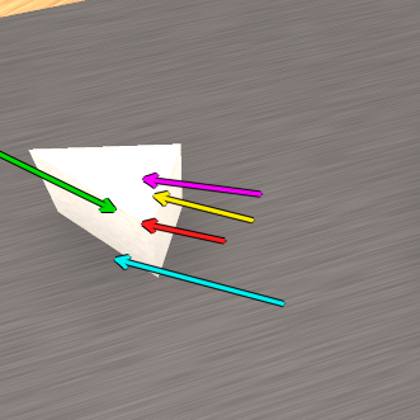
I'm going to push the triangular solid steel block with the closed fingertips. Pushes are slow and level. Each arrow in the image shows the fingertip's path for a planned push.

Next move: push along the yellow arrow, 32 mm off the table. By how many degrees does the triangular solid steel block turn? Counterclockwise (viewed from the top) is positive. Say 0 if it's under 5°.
0
